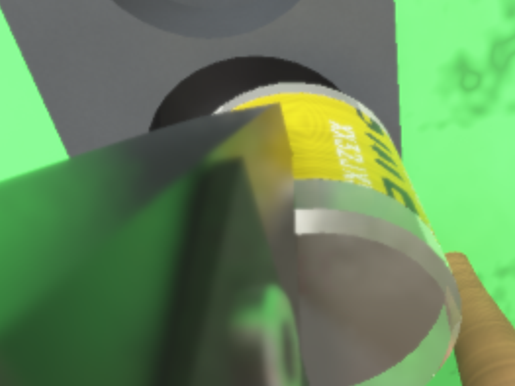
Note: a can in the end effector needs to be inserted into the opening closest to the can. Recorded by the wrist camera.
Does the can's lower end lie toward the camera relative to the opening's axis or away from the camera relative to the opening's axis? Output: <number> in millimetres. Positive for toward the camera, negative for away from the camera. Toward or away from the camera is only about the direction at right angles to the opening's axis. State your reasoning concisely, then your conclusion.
Leading end at (291,179), opening at (258,161)
Gap along the axis ≈ 8.5 mm
Pushed straight in, it lands at (289,158)
Its miss has a component of 1.0 px toward the camera
Scale that way ≈ 3.96 px/mm
Offset = 1.0 / 3.96 = 0.3 mm
Answer: +0.3

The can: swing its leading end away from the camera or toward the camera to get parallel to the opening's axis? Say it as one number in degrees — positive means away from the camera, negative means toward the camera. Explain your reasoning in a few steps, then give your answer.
Leading end at (291,179)
30 mm back along its center line: (302,277)
If it were straight, that would be at (302,281)
The difference has a component of 4.4 px toward the camera
At about 4.62 px/mm, that's 4.4 / 4.62 = 1.0 mm
Its rear end leans asin(1.0 / 30) = 2° that way, so its leading end points away from the camera
Answer: -2

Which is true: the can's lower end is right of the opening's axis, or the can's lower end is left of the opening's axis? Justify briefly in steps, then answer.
Leading end at (291,179), opening at (258,161)
Gap along the axis ≈ 8.5 mm
Pushed straight in, it lands at (289,158)
Its miss has a component of 31.4 px right
Scale that way ≈ 4.6 px/mm
Offset = 31.4 / 4.6 = 6.8 mm
Answer: Right
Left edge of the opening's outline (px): (148,167)
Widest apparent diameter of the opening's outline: 219 px
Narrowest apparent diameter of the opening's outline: 188 px
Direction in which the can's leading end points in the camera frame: [-0.08, -0.54, 0.84]
